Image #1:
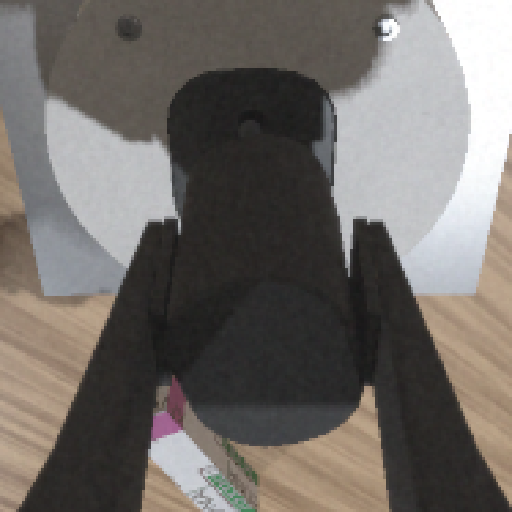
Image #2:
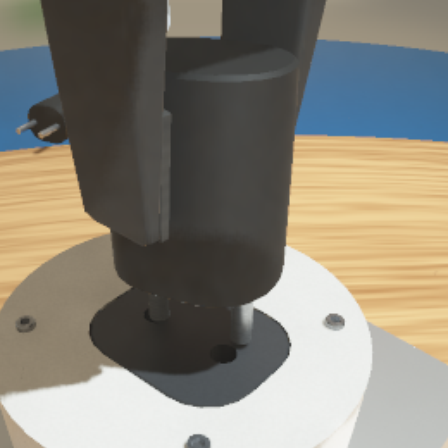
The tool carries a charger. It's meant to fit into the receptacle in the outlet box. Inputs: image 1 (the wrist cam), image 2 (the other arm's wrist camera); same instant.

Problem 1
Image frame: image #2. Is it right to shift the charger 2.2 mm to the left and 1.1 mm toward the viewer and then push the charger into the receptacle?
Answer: Not yet. Turn the charger 17 deg clockwise, as seen from its tail end. Then make that move, and slide it straight in.

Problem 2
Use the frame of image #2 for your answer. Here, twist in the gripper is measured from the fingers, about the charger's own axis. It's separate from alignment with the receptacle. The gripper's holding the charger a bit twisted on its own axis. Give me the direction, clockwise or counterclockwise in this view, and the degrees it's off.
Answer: Counterclockwise, 17°

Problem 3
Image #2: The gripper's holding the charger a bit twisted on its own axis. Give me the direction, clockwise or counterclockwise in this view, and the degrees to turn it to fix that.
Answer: Clockwise, 17°
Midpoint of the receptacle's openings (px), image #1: (252, 165)
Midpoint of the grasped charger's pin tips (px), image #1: (263, 170)
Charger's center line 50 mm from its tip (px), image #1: (265, 333)
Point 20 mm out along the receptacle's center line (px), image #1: (251, 222)
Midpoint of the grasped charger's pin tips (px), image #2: (199, 328)
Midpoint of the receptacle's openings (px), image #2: (188, 333)
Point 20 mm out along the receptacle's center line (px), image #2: (189, 254)
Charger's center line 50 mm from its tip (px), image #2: (196, 99)
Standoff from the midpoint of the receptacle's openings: 0.6 mm
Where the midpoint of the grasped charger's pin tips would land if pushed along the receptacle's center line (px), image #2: (199, 330)
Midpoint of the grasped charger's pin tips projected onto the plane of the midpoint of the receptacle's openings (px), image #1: (263, 169)

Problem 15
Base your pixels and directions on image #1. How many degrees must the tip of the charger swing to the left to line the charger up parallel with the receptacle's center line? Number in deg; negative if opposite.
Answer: 0

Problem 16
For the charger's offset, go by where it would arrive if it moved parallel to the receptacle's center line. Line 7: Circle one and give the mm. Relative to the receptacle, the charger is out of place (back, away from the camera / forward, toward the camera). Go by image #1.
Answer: Back, away from the camera, 0.9 mm

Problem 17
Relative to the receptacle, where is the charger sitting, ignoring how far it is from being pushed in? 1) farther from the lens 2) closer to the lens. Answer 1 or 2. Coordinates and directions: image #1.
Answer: 1
